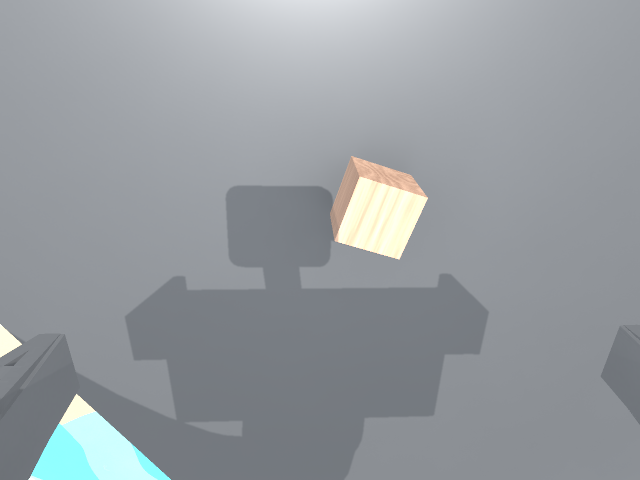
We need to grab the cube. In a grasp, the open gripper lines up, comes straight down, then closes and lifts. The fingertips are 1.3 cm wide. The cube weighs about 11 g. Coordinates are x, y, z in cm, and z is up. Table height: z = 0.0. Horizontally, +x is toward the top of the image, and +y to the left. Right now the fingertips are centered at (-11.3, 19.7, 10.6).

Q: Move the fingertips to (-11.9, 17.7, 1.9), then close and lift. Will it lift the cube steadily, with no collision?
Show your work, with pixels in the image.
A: Open fingertips: (235, 213) and (513, 213)
Their height above the table: 1.9 cm
Way in: clear.
The fingers overlap it by 0.7 cm from their tips.
Width at the pads: 3.1 cm
Once gripped, the pads press on it head-on.
Weight: about 11 g
Center of mass: (374, 206), 0.1 cm horizontally from the middle of where it's gripped
The pads can hold that.
Answer: Yes

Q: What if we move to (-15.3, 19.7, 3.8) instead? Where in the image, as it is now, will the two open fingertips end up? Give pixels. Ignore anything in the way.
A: (182, 321) and (466, 317)
